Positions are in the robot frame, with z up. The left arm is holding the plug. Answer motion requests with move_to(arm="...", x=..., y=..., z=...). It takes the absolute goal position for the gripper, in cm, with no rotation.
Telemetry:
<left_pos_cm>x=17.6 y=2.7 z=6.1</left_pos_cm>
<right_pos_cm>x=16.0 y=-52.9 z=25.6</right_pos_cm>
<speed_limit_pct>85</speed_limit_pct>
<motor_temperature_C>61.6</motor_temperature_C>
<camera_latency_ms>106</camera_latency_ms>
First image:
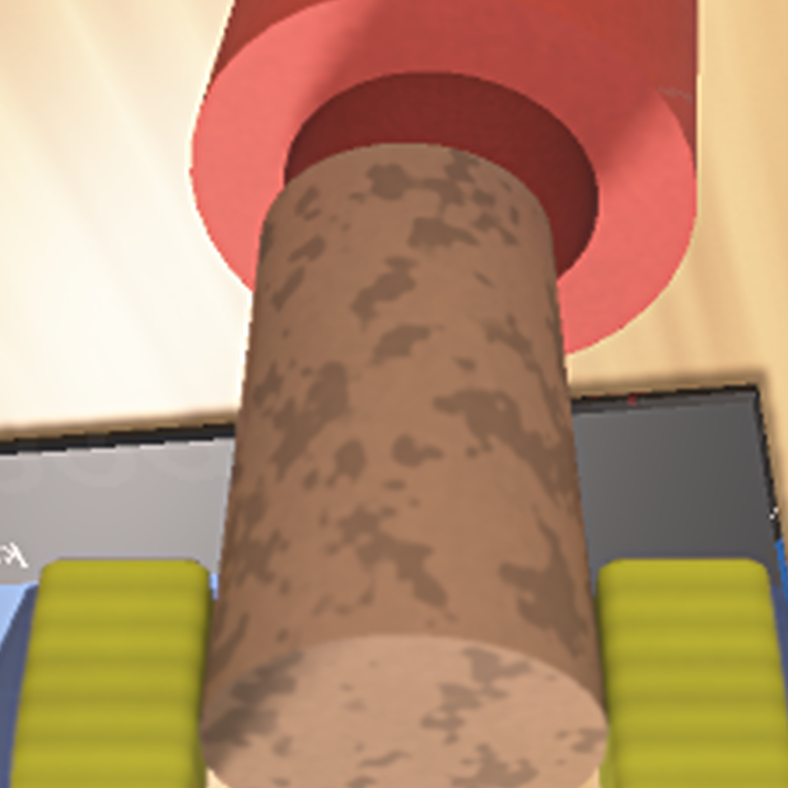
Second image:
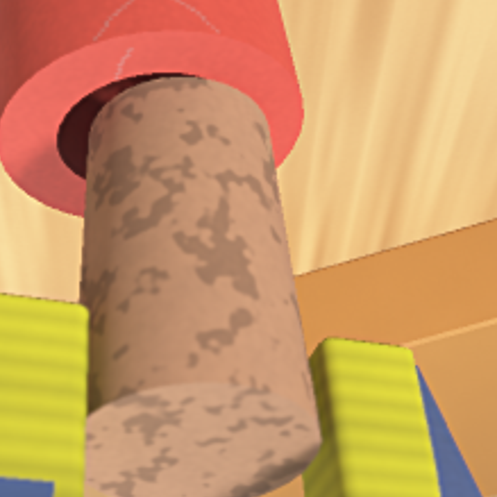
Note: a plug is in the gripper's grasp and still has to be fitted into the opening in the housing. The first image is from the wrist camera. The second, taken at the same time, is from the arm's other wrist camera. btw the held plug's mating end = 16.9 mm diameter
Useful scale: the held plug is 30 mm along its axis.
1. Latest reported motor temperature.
61.6 C
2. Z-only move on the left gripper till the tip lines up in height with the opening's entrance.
move_to(arm="left", x=17.6, y=2.7, z=5.9)
